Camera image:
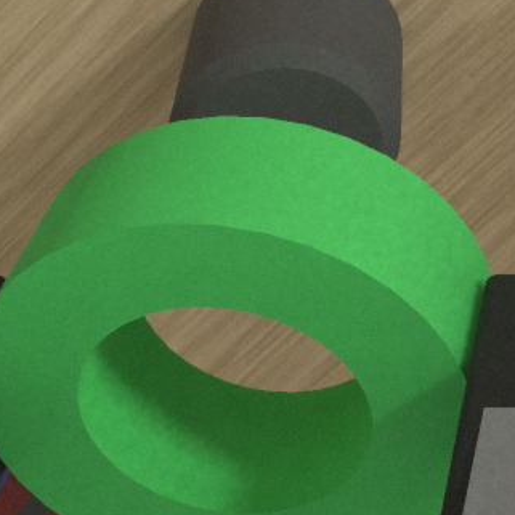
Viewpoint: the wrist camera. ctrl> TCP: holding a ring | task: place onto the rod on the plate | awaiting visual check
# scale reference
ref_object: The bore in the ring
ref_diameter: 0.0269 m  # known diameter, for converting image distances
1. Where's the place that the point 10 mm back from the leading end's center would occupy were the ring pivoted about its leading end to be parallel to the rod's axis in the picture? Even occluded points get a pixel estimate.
(260, 369)
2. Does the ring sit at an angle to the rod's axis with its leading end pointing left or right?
right
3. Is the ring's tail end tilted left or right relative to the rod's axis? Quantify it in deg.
left, 10°
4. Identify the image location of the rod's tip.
(285, 147)
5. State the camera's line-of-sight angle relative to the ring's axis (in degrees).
46°
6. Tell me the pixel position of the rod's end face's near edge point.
(295, 68)
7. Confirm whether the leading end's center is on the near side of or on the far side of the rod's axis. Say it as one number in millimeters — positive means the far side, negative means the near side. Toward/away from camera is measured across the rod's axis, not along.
2.6
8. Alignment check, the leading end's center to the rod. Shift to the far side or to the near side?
near side
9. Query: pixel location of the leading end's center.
(269, 297)
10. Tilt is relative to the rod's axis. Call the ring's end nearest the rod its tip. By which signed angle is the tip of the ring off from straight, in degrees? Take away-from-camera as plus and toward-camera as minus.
-3°
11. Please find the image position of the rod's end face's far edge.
(275, 222)
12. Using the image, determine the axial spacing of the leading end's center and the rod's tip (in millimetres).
21.5 mm
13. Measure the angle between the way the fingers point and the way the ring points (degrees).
0°
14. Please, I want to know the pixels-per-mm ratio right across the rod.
9.2
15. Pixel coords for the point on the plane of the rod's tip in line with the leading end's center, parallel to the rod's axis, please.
(286, 166)
